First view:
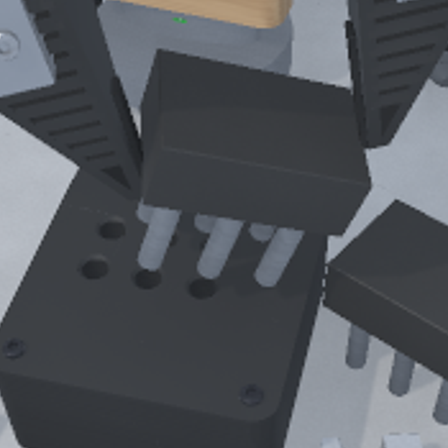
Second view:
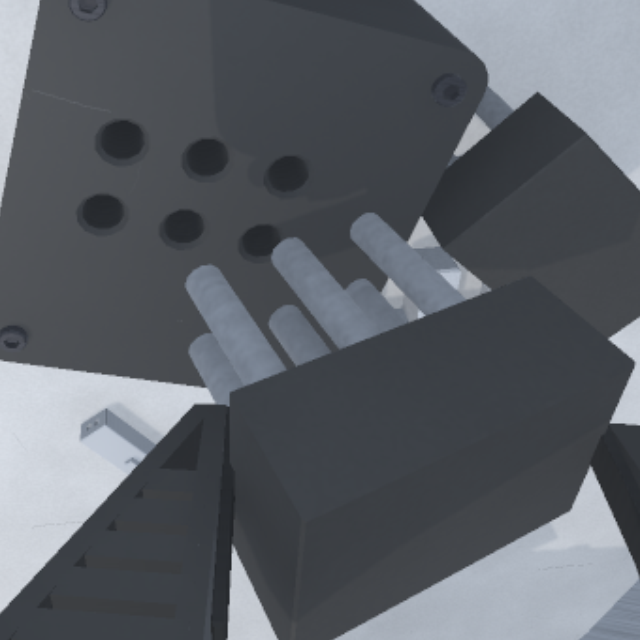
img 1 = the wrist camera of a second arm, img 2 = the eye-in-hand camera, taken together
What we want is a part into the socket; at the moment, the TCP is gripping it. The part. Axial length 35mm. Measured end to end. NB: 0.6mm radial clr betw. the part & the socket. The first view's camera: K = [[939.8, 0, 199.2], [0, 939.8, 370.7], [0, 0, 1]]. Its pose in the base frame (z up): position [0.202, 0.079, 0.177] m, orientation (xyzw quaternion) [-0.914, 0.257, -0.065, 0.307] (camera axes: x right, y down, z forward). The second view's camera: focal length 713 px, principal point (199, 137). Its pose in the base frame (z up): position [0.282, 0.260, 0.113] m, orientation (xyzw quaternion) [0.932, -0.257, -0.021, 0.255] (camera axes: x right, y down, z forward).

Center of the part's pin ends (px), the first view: (206, 246)
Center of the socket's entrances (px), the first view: (156, 256)
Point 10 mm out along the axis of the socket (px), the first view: (152, 222)
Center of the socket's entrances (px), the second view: (196, 195)
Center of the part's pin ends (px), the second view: (285, 286)
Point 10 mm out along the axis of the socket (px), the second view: (203, 239)
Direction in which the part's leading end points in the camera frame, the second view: [-0.40, -0.48, 0.78]
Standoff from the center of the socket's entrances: 10.7 mm
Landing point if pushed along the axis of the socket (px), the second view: (270, 237)
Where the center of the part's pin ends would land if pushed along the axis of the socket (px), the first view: (208, 282)

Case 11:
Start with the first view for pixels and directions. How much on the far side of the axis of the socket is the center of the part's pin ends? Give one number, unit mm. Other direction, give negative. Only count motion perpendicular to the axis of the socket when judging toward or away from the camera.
-8.6

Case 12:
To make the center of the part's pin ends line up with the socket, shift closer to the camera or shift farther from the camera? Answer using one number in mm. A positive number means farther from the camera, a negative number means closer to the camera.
8.6

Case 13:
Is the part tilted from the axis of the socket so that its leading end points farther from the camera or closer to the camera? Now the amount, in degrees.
3 deg farther

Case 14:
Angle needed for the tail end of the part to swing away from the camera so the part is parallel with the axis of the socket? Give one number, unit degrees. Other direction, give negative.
3

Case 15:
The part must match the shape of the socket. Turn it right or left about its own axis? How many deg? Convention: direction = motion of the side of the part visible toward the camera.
18 deg left

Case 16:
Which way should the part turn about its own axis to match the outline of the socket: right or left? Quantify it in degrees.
18 deg left

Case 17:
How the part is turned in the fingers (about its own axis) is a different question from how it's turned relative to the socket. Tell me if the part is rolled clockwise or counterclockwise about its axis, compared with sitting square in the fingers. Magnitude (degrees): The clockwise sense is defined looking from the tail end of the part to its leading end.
1 deg clockwise

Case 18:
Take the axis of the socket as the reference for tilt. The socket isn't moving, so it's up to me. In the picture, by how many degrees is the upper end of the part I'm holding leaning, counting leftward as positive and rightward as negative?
-18°

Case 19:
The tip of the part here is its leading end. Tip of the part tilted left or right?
Left
